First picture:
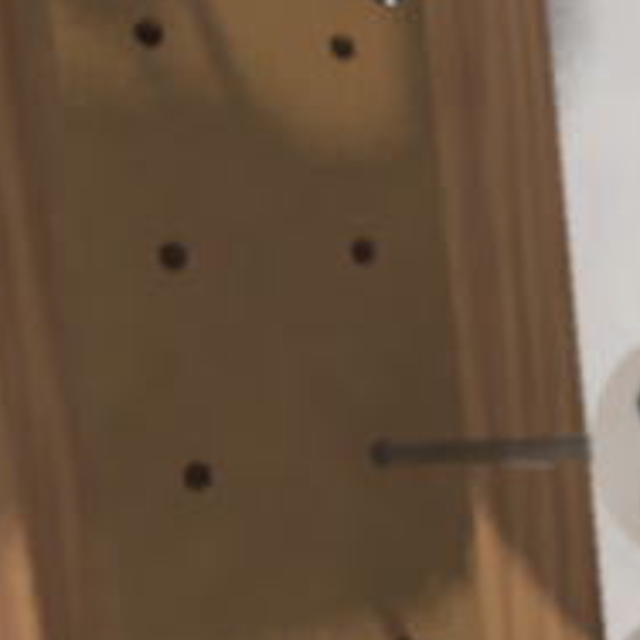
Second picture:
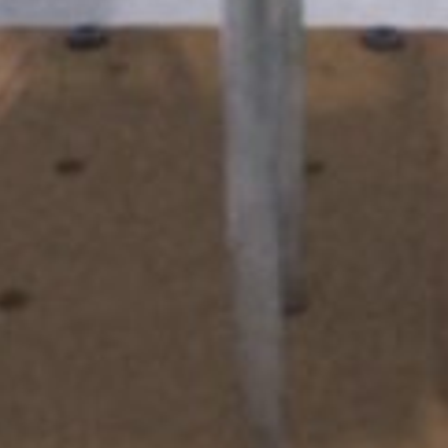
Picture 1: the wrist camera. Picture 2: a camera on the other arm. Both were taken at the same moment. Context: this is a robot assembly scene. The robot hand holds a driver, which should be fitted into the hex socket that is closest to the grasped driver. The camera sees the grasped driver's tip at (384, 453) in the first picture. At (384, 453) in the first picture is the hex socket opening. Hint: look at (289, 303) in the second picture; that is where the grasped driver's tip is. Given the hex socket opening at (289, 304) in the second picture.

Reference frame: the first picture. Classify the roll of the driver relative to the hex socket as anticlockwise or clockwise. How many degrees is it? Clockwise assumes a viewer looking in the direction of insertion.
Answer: Unclear from this view: somewhere between 17° clockwise and 18° anticlockwise. A closer look or another angle would help.
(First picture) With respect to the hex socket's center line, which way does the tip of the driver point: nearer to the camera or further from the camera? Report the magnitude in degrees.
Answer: 0°
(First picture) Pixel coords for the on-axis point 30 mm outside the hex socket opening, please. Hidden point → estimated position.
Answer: (513, 450)
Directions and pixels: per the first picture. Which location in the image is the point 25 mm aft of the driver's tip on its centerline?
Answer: (489, 451)
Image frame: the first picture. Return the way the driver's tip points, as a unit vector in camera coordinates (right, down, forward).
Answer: [-0.55, 0.01, 0.84]
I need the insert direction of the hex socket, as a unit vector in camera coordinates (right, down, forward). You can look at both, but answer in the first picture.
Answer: [-0.55, 0.01, 0.84]
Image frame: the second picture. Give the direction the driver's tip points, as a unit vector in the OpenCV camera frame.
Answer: [-0.06, 0.82, 0.57]
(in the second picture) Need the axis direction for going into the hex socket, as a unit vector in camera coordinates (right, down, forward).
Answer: [-0.06, 0.82, 0.57]
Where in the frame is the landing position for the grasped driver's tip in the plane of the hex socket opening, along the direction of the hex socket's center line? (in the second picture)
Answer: (289, 304)
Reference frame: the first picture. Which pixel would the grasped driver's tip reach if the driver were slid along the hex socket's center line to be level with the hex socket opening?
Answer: (383, 453)
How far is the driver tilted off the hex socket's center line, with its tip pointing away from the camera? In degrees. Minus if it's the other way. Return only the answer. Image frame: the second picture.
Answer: 0
